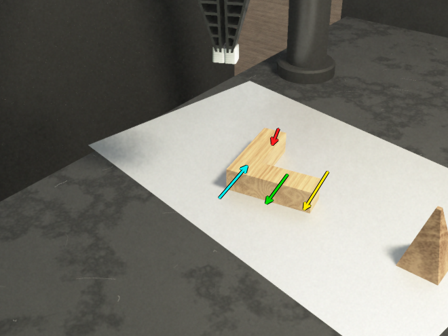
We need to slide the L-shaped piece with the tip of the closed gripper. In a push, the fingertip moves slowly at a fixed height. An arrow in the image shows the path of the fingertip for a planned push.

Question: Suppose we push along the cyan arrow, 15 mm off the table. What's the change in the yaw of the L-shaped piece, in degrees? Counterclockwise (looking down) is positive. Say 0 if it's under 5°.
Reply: -26
